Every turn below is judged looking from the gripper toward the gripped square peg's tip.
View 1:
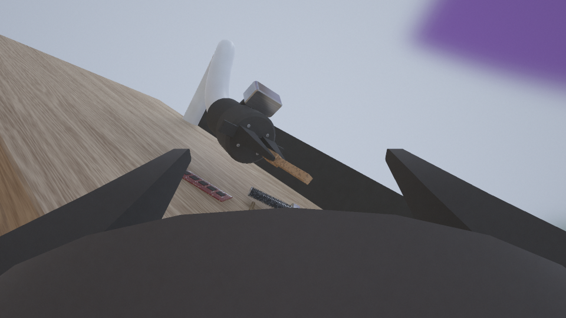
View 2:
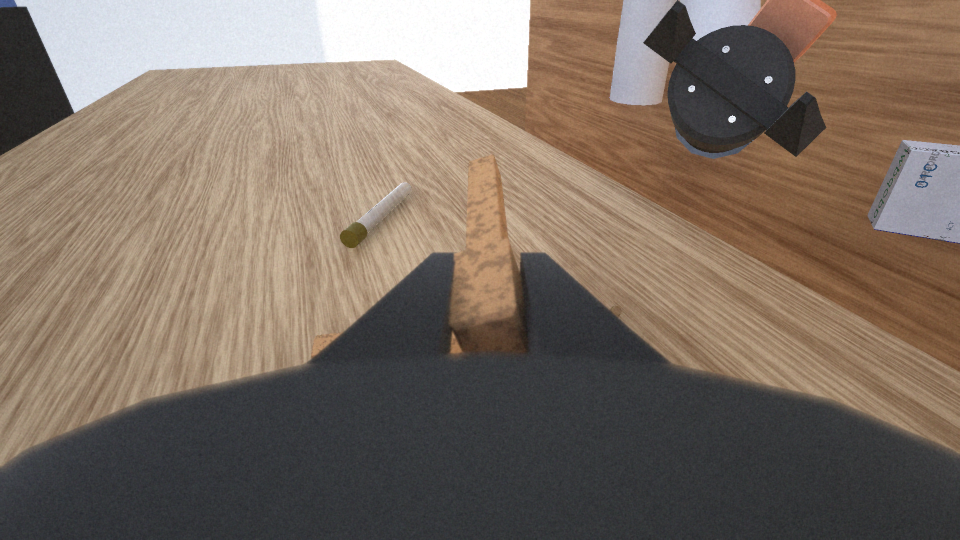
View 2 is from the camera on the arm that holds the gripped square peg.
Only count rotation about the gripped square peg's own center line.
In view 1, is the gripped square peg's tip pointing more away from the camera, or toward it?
Toward

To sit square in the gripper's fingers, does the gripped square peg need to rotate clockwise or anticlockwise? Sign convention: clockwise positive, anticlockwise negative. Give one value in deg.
18
